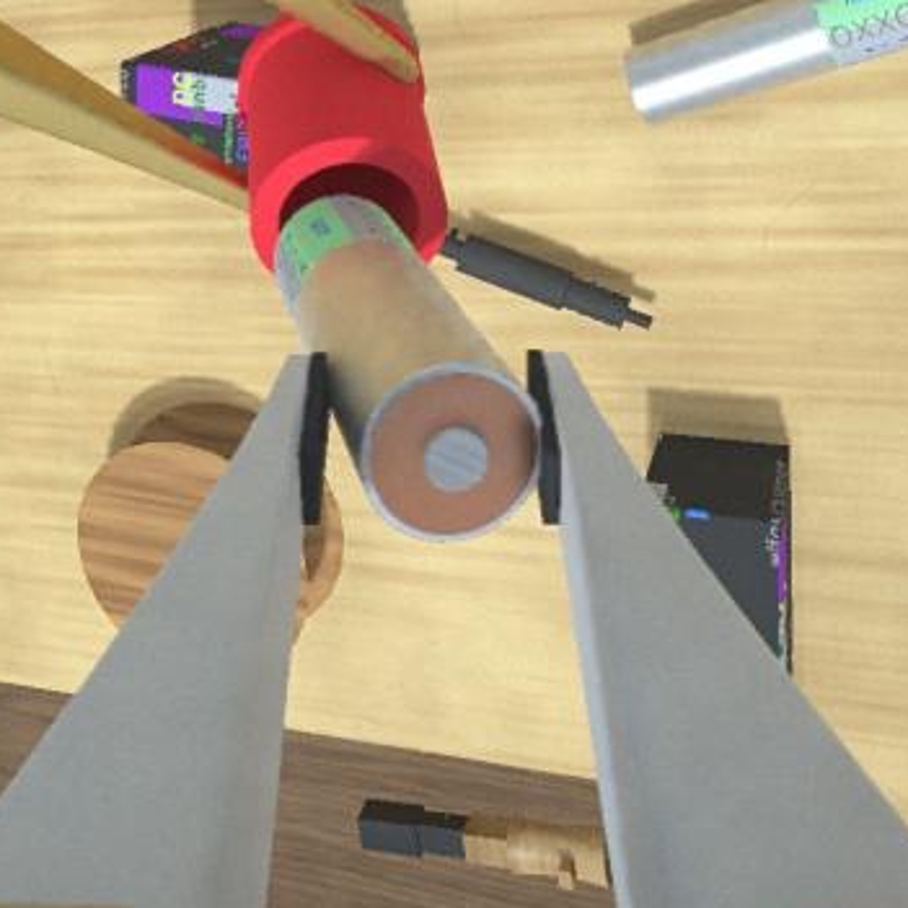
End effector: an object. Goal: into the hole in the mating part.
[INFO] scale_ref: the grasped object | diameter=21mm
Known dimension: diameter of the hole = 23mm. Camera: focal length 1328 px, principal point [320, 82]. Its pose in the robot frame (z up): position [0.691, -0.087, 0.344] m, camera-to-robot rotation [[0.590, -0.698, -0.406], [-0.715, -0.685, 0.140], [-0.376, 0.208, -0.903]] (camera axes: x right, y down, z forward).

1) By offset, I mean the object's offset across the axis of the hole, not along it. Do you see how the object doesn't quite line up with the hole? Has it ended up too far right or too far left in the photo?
It's ended up too far left.

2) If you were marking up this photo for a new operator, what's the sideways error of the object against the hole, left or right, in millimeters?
Left, 2.4 mm

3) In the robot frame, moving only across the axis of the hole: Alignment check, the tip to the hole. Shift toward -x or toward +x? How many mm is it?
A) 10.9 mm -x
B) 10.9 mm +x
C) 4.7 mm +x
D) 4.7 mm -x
C

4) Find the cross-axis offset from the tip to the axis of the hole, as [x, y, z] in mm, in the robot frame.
[4.7, 1.0, 0.3]

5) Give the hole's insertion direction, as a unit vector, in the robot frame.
[-0.04, 0.51, -0.86]

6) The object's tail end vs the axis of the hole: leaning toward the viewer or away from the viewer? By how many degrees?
Toward, 19°

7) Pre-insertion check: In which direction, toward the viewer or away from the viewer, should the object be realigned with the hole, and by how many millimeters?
Toward the viewer, 4.2 mm

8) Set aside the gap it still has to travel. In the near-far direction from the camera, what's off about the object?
It's too far from the camera.

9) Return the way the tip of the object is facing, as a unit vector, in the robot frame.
[-0.37, 0.38, -0.85]
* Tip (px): [338, 258]
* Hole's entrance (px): [349, 222]
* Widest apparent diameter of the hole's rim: 143 px
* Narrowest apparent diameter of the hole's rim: 115 px
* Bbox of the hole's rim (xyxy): [277, 162, 420, 279]
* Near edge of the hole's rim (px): [341, 163]
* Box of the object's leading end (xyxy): [273, 195, 401, 320]
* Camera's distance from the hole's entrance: 21.5 cm
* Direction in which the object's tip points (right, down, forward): [-0.17, -0.18, 0.97]
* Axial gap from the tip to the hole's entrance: 3.5 mm
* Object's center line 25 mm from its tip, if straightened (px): [351, 364]
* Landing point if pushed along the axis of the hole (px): [336, 245]
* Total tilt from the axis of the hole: 20°
